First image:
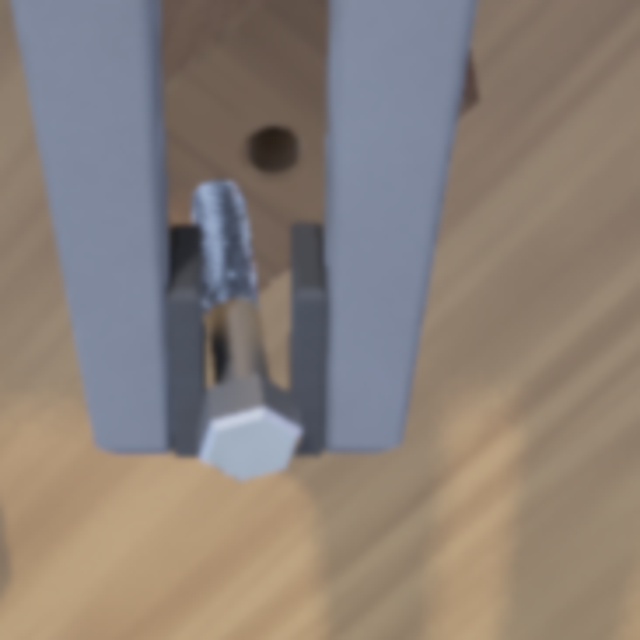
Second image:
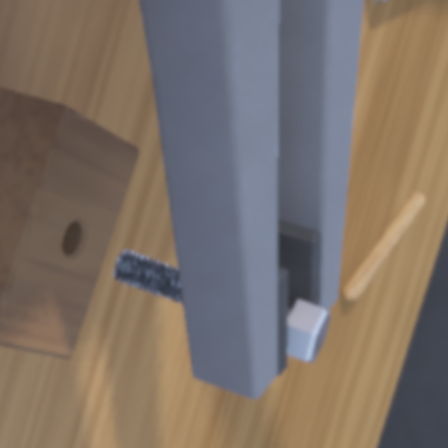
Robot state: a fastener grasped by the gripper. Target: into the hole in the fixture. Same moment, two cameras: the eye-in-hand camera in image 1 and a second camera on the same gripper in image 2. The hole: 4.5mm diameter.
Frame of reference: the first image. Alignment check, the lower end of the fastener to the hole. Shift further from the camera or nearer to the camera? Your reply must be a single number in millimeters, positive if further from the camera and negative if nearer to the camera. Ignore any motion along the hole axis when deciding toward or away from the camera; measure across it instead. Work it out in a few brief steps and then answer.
The first image: leading end at (217, 199), hole at (273, 153)
The second image: leading end at (120, 264), hole at (75, 239)
Let g be the gap along the axis, d the offset away from the first image's camera, and s the offset to the right in the first image
s ≈ -4.4 mm
In the first image it looks 3.2 mm out along the axis: 0.53 g + 0.85 d + 0.02 s = 3.2
In the second image it looks 5.9 mm out along the axis: 0.85 g + 0.35 d + 0.4 s = 5.9
Solving: g = 10.0 mm, d = -2.4 mm
=> +2.4

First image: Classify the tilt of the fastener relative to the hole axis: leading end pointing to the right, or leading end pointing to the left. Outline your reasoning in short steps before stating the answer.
Leading end at (217, 199)
20 mm back along its center line: (243, 389)
If it were straight, that would be at (215, 363)
The difference has a component of 27.7 px to the right
At about 14.73 px/mm, that's 27.7 / 14.73 = 1.9 mm
Its rear end leans asin(1.9 / 20) = 5° that way, so its leading end points to the left
=> left

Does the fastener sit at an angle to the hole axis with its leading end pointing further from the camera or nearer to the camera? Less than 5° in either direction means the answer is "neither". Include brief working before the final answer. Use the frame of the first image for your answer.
If it were straight, the fastener would be seen about 33° from end-on
It's seen about 41° from end-on
Its rear end leans 41 - 33 = 8° further from the camera, so its leading end points nearer to the camera
=> nearer

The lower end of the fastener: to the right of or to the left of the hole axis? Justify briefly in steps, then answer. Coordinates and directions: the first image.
Leading end at (217, 199), hole at (273, 153)
Gap along the axis ≈ 10.0 mm
Pushed straight in, it lands at (218, 129)
Its miss has a component of 55.5 px to the left
Scale that way ≈ 12.57 px/mm
Offset = 55.5 / 12.57 = 4.4 mm
=> left
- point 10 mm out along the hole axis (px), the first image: (275, 224)
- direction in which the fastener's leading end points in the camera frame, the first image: [-0.10, -0.74, 0.67]
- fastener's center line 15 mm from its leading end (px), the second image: (236, 306)
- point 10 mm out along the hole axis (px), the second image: (142, 261)
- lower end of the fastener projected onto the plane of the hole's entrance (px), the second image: (51, 242)

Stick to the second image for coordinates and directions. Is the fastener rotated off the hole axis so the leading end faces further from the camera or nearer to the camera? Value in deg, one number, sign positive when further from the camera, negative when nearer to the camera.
-9
